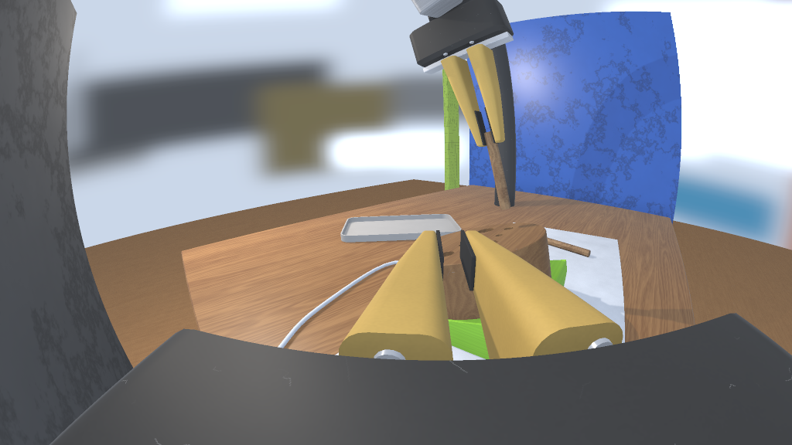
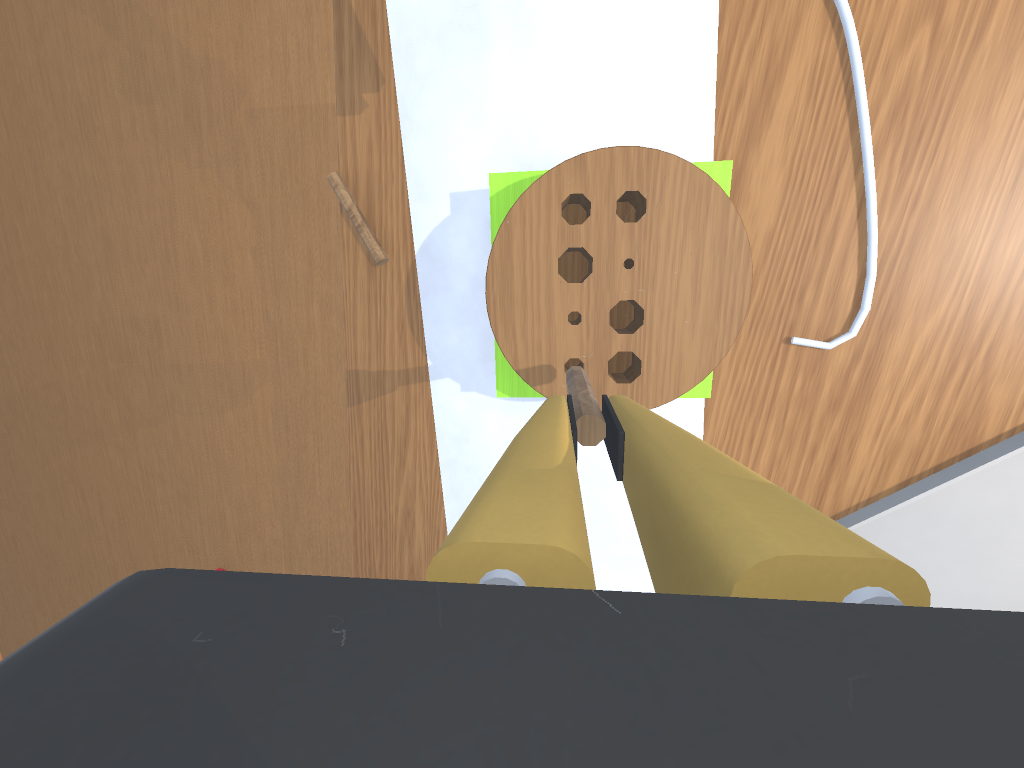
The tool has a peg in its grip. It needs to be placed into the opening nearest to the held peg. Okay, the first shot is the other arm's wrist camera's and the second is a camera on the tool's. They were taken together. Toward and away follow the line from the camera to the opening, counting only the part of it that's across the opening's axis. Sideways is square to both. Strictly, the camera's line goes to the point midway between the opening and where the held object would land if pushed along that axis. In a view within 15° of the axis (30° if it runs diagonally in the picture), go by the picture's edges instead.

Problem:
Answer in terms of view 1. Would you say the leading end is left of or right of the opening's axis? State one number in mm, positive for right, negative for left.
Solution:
0
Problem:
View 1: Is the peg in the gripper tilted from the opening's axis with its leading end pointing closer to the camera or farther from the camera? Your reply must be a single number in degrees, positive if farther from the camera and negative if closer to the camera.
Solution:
0
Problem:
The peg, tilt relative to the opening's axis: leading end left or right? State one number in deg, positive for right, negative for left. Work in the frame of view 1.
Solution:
0
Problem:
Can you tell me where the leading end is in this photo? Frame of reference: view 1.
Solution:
(505, 208)
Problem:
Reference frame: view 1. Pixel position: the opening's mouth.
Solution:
(508, 228)
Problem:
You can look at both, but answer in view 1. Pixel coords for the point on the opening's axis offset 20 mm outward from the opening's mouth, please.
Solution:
(505, 210)
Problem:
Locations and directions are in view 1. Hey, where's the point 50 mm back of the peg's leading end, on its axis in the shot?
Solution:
(496, 163)
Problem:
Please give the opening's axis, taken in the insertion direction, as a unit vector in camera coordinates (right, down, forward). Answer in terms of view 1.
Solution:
[0.22, 0.97, 0.10]
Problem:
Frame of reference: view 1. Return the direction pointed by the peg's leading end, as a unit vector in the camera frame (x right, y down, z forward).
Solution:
[0.22, 0.97, 0.10]
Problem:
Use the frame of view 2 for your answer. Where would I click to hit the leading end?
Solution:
(576, 376)
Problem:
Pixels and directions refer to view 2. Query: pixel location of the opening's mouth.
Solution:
(574, 367)
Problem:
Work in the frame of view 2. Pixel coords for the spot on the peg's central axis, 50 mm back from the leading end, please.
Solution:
(582, 402)
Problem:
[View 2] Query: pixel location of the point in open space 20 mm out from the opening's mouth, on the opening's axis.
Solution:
(575, 375)
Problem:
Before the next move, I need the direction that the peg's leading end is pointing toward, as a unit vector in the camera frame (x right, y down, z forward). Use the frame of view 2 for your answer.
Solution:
[0.10, -0.24, 0.97]
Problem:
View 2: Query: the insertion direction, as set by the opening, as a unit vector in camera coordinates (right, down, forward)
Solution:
[0.10, -0.24, 0.97]
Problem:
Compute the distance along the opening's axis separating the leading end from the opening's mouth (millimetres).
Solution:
22 mm
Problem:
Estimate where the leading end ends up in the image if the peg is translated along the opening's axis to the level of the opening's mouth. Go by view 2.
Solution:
(574, 367)
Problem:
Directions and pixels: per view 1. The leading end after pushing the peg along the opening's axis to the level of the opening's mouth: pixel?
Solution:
(509, 228)
